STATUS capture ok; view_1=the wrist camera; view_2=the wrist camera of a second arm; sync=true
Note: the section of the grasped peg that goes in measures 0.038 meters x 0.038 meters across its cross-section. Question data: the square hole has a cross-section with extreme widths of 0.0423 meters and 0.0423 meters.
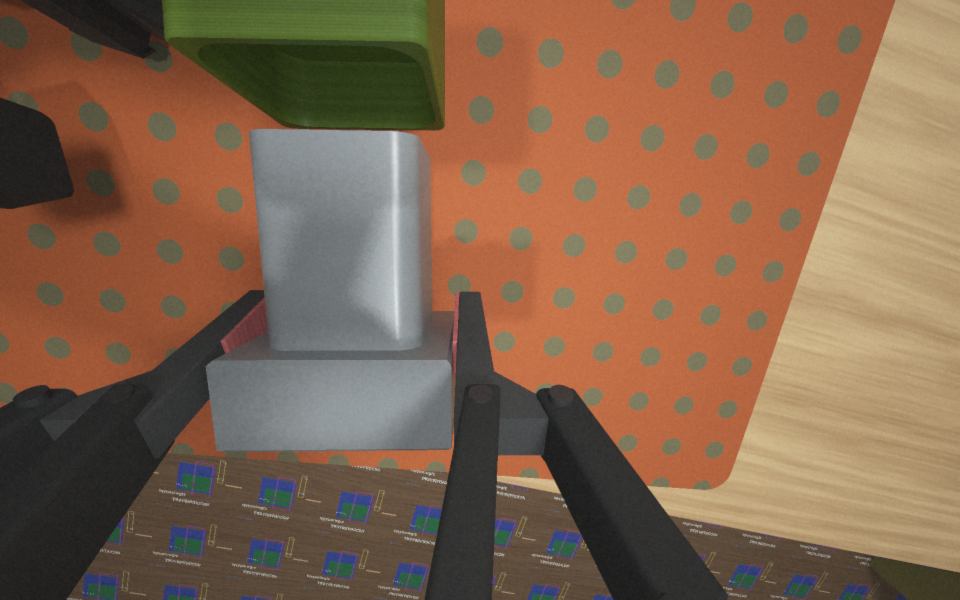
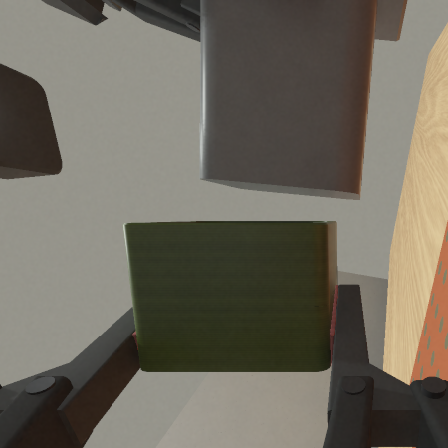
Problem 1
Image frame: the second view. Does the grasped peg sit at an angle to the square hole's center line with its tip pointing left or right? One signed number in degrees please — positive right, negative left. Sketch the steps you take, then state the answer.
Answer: Tip at x=290, y=191
30 mm back along its center line: x=297, y=70
If it were straight, that would be at x=286, y=70
The difference has a component of 10.7 px right
At about 3.95 px/mm, that's 10.7 / 3.95 = 2.7 mm
Its tail end leans asin(2.7 / 30) = 5° that way, so its tip points left
=> -5
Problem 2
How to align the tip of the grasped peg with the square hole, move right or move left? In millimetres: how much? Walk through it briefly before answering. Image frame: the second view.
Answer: Tip at x=290, y=191, square hole at x=250, y=221
Gap along the axis ≈ 8.2 mm
Pushed straight in, it lands at x=291, y=221
Its miss has a component of 41.5 px right
Scale that way ≈ 3.69 px/mm
Offset = 41.5 / 3.69 = 11.2 mm
=> left, 11.2 mm
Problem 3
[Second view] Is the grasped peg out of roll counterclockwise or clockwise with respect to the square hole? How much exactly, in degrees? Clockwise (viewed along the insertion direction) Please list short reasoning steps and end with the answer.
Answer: Across its tip, its midline runs from x=221, y=184 to x=360, y=197
Matched to the square hole, that would run from x=220, y=184 to x=360, y=197
So it's rolled about 1° clockwise
=> clockwise, 1°
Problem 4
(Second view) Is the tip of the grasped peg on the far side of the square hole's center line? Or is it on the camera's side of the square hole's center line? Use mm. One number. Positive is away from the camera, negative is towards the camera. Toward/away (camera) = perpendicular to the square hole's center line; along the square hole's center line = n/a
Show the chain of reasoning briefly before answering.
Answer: The second view: tip at x=290, y=191, square hole at x=250, y=221
The first view: tip at x=352, y=147, square hole at x=338, y=96
Let g be the gap along the axis, d the offset away from the second view's camera, and s the offset to the right in the second view
s ≈ 11.3 mm
In the second view it looks 8.2 mm out along the axis: 1.0 g + 0.01 d = 8.2
In the first view it looks 3.3 mm across the axis (right is positive): 0.86 d + 0.51 s = 3.3
Solving: g = 8.2 mm, d = -2.9 mm
=> -2.9
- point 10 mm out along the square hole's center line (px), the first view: x=339, y=140
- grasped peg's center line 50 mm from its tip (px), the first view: x=362, y=331
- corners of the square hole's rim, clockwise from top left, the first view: x=175, y=42, x=417, y=46, x=438, y=128, x=289, y=126
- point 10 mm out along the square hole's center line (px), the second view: x=248, y=184
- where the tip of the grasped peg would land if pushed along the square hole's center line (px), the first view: x=352, y=115
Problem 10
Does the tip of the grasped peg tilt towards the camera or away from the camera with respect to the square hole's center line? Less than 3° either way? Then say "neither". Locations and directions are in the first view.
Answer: towards
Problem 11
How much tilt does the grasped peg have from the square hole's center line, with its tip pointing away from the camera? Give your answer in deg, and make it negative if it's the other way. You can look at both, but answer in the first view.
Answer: -5
